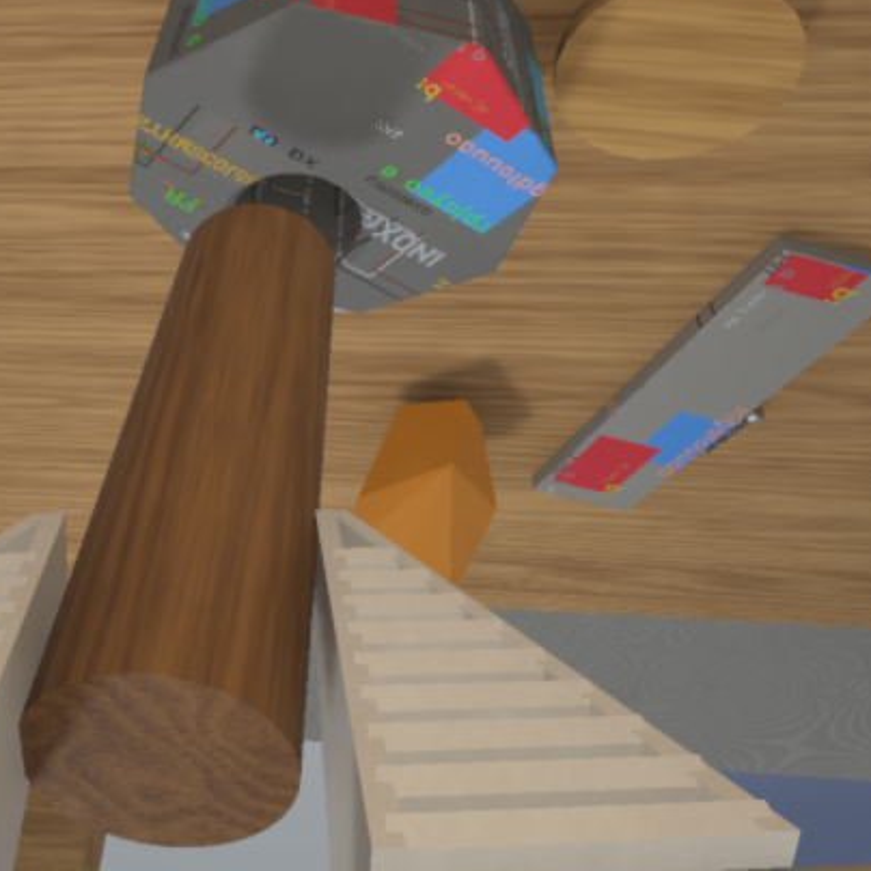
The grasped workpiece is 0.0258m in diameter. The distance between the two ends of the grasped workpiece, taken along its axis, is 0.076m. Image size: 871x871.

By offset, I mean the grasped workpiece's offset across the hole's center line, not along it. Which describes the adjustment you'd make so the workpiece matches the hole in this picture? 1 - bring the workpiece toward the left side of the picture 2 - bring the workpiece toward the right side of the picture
2
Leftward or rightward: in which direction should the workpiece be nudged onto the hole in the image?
Rightward
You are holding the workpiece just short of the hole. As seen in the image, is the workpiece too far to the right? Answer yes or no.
No
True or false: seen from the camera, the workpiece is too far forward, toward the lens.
True
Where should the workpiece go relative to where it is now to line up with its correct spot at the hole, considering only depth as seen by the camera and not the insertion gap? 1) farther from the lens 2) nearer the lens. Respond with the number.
1
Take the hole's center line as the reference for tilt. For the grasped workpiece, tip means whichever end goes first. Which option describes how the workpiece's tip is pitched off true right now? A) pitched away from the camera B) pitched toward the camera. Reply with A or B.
A
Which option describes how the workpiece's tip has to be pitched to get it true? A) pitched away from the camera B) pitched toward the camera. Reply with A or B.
B
